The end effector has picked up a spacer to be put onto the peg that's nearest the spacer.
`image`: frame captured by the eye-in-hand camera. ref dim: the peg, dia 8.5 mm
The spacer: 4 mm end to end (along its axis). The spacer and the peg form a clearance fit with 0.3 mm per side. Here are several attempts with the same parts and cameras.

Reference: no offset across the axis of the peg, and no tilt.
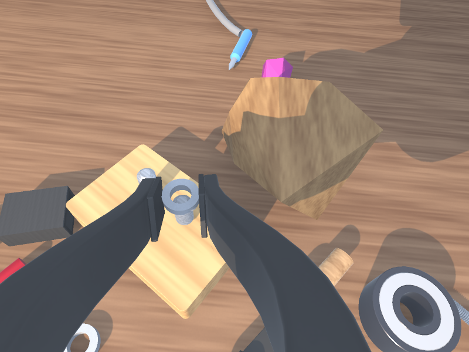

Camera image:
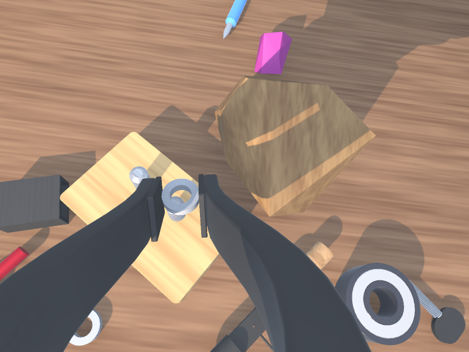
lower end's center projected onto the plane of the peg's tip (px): [182, 203]

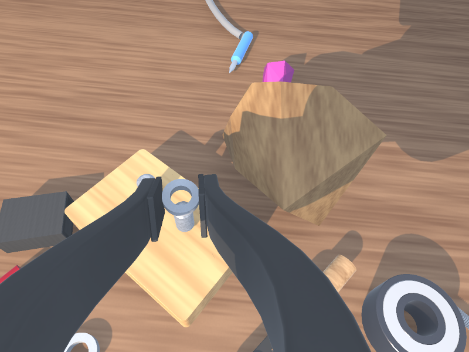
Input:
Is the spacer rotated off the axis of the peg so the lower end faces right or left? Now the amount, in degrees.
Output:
left, 1.8 deg
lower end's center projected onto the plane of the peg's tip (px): [181, 200]

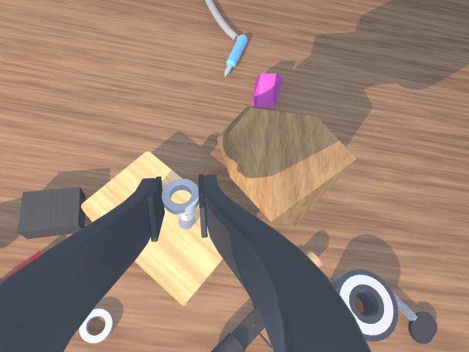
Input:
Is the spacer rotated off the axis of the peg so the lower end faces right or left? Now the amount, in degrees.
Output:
right, 5.5 deg
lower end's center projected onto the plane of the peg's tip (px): [181, 221]

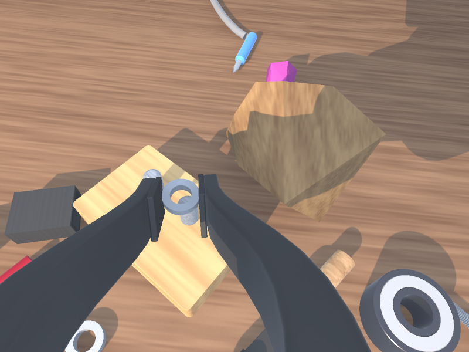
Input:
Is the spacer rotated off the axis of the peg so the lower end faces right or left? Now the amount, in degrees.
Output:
left, 1.6 deg
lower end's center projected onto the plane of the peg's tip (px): [182, 203]

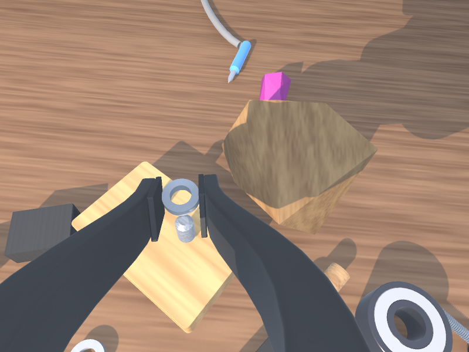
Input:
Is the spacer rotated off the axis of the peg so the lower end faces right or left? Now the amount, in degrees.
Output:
right, 1.9 deg
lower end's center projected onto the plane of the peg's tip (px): [183, 210]

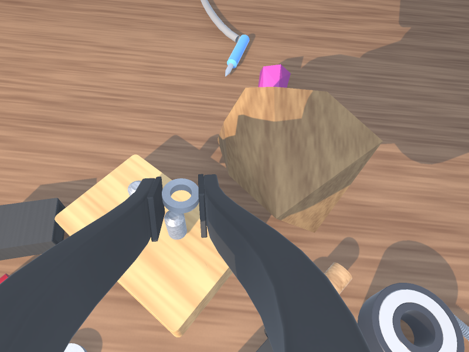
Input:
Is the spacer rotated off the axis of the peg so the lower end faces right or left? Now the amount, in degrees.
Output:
left, 5.0 deg
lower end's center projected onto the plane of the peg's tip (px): [181, 199]

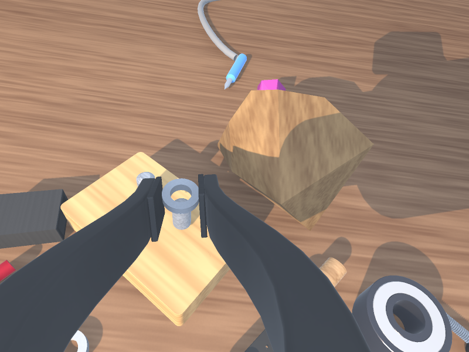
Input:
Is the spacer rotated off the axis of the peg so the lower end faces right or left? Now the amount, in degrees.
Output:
0.0 deg
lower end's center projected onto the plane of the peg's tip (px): [181, 203]
